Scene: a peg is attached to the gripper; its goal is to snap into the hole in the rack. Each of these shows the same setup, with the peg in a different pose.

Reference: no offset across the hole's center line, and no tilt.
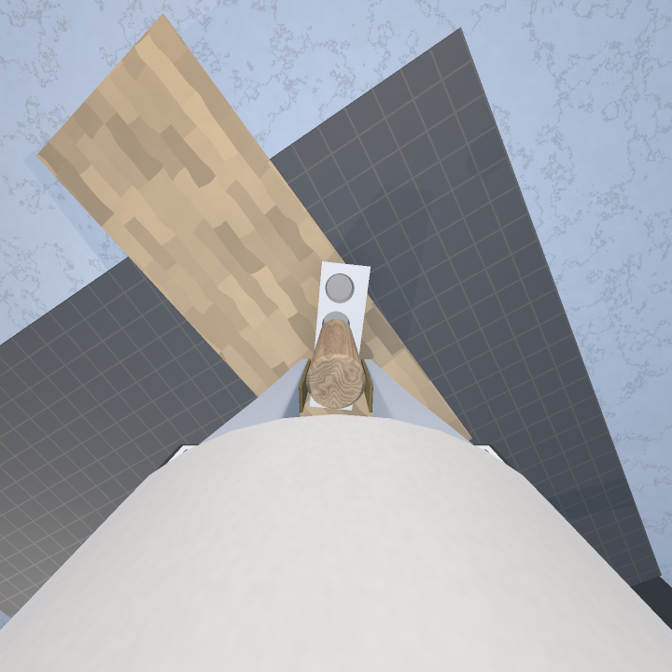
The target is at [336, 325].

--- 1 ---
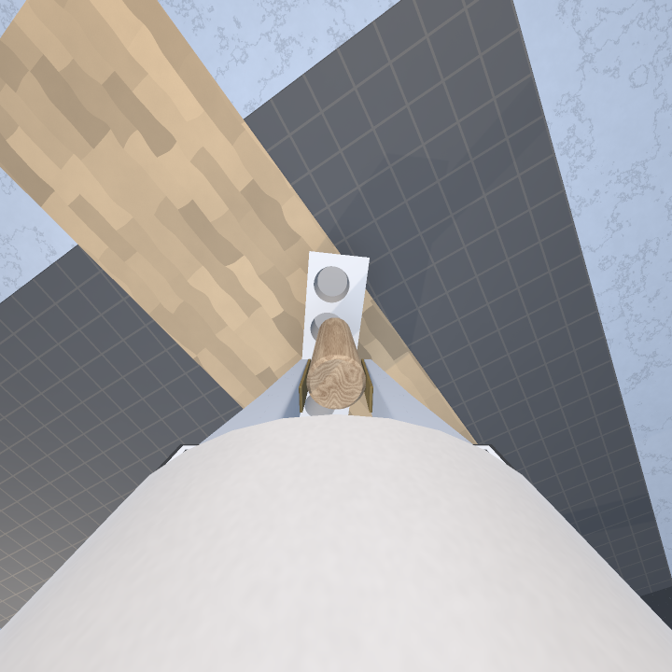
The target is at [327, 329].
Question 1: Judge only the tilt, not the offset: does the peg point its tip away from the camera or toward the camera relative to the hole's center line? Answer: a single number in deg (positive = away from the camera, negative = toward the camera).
2
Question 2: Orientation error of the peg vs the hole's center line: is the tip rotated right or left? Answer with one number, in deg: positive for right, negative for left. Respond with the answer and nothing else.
-1
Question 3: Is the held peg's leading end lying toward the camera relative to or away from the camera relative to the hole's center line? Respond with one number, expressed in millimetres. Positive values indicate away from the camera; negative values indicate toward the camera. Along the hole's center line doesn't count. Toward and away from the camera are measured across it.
3
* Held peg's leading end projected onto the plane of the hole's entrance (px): [334, 332]
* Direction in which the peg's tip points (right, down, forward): [-0.01, -0.24, 0.97]

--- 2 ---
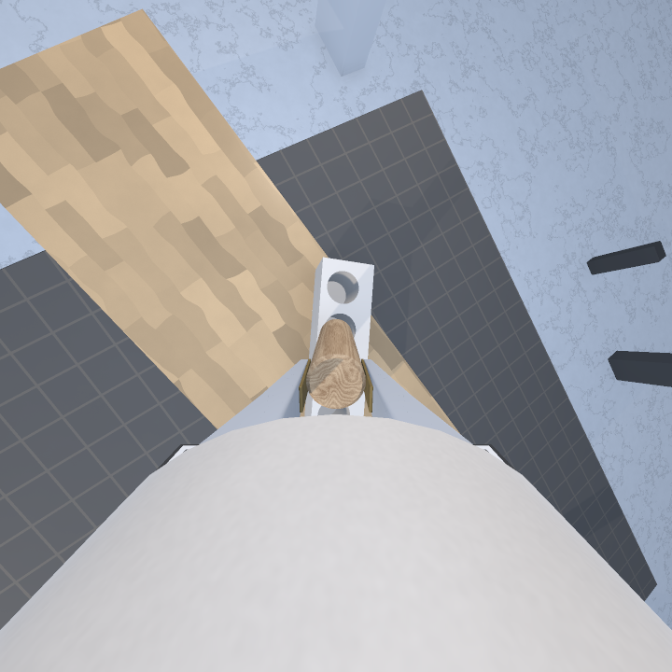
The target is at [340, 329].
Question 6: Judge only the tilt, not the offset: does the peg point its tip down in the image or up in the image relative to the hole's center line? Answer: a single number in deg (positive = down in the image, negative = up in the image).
-13
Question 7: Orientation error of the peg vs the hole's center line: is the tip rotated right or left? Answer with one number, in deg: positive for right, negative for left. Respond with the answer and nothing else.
13
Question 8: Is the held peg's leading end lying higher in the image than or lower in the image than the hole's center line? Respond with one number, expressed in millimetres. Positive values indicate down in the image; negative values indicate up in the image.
5
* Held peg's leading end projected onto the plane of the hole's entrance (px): [334, 334]
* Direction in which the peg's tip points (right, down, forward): [0.00, -0.23, 0.97]

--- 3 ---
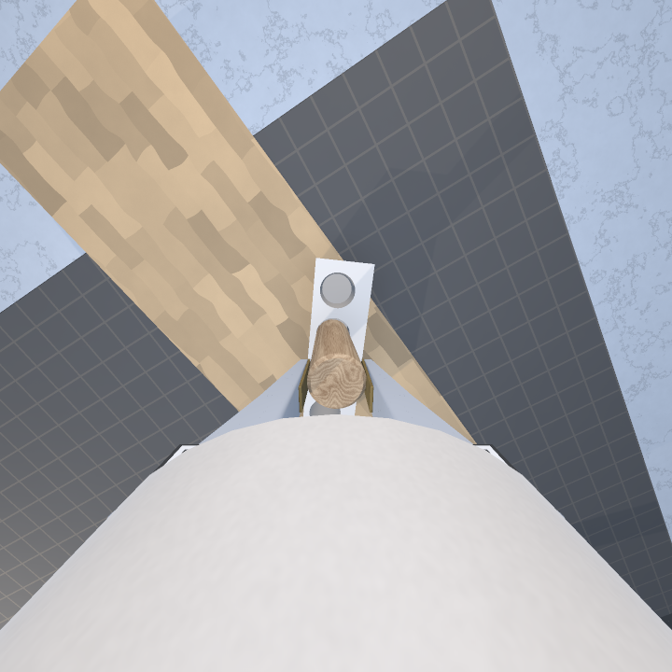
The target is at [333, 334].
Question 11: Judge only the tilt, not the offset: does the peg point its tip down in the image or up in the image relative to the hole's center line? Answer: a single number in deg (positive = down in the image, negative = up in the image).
0
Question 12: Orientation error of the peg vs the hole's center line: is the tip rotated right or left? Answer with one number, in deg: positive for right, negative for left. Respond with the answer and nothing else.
-1
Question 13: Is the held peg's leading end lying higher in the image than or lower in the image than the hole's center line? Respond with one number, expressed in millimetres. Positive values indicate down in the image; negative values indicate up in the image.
0
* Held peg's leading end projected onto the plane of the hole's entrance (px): [332, 334]
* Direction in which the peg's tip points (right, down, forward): [-0.04, -0.22, 0.97]

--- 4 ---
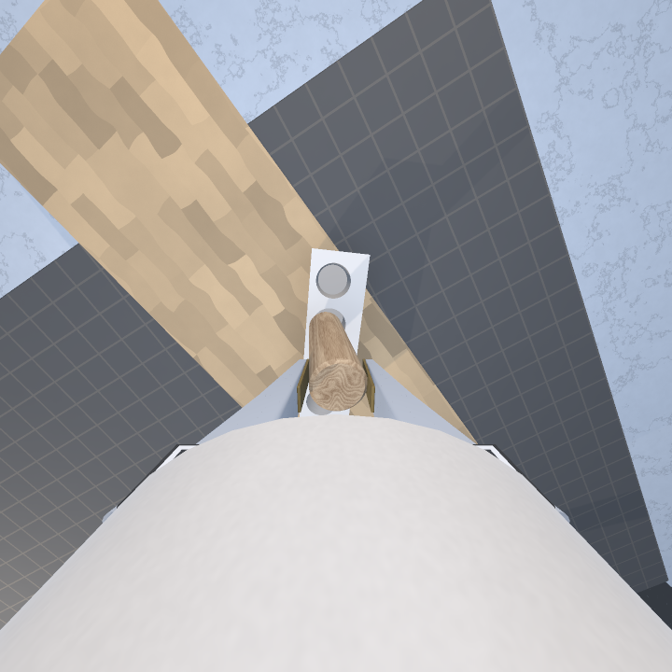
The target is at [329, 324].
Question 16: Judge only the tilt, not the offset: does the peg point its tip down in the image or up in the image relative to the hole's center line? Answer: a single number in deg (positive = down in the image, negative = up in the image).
-4
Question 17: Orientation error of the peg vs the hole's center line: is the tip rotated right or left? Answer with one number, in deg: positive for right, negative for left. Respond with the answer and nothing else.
-4
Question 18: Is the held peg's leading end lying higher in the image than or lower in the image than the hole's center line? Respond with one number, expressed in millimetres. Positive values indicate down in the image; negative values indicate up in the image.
1
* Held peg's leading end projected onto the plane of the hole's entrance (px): [325, 325]
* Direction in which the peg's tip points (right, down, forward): [-0.11, -0.31, 0.95]

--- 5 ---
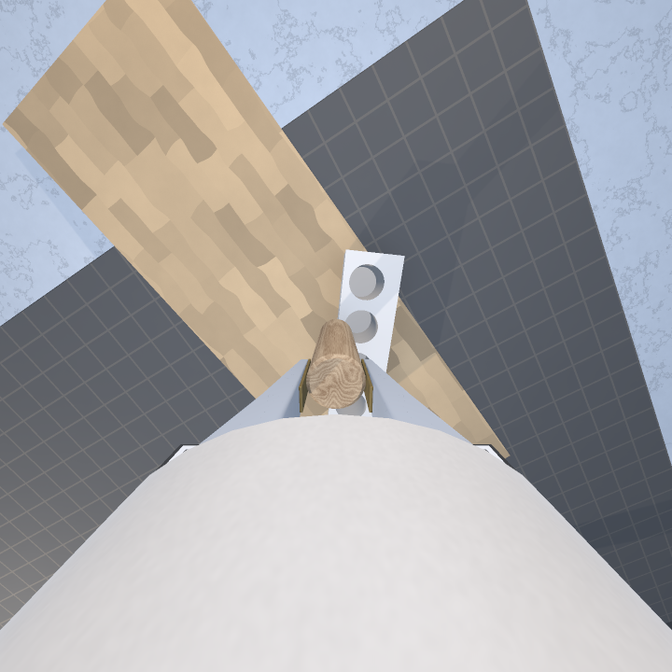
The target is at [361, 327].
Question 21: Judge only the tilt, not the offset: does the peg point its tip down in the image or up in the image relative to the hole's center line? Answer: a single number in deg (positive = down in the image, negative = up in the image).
0
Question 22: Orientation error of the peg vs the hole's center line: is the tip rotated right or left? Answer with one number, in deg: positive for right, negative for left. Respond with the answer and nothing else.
0
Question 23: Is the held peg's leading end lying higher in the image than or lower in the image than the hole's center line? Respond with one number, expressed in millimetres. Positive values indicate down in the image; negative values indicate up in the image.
7
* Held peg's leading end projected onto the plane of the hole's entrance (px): [336, 334]
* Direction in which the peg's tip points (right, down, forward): [0.00, -0.23, 0.97]

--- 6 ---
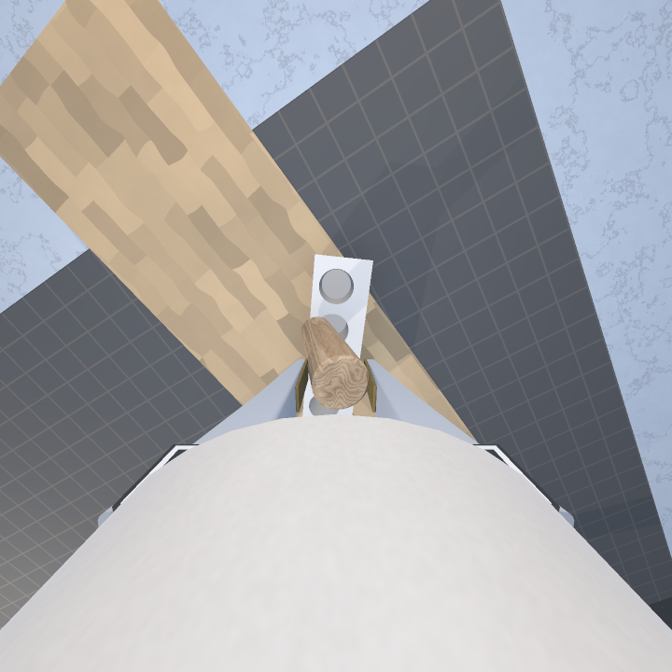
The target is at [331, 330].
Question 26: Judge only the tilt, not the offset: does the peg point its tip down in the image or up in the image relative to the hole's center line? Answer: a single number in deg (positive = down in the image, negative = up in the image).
0
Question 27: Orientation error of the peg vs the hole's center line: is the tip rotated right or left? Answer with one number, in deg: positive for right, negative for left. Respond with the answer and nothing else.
-11
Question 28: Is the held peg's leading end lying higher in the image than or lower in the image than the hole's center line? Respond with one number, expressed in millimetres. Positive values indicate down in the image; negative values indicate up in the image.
0
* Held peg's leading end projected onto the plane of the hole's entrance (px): [317, 330]
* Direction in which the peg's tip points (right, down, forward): [-0.19, -0.25, 0.95]
